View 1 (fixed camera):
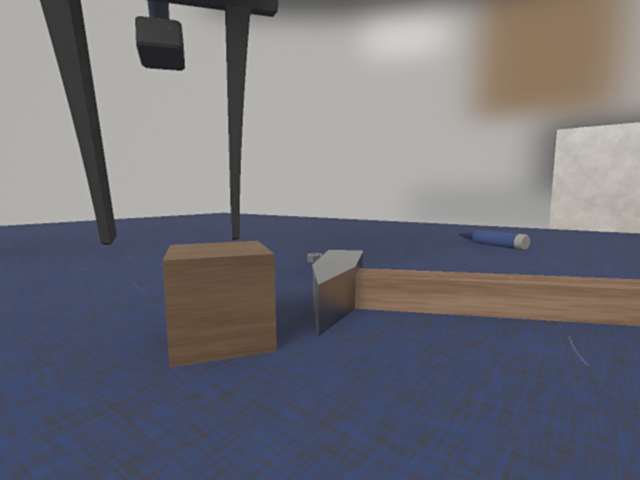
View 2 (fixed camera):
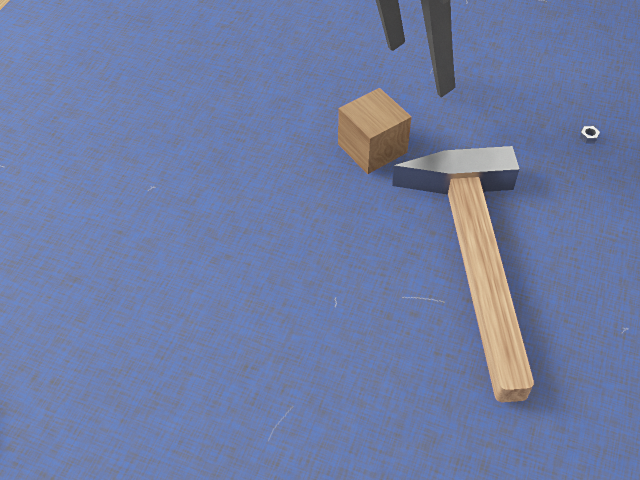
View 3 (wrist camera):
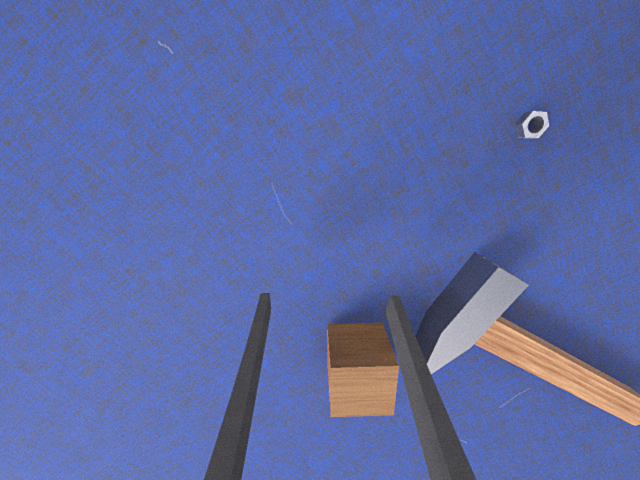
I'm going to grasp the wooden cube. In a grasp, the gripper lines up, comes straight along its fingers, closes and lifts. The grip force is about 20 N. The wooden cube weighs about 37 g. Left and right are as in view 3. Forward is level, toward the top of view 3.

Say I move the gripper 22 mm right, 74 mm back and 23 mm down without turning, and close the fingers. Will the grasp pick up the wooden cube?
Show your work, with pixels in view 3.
Open fingertips: [314, 373] and [401, 374]
Their height above the table: 15 mm
Way in: clear.
The fingers overlap it by 26 mm from their tips.
Width at the pads: 39 mm
Once gripped, the pads press on it head-on.
Weight: about 37 g
Center of mass: [358, 366]
The pads can hold that.
Answer: Yes

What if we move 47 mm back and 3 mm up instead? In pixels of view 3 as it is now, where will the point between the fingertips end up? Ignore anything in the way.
[328, 375]

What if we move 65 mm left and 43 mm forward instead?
[192, 223]

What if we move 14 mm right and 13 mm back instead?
[354, 321]

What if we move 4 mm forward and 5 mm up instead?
[330, 300]
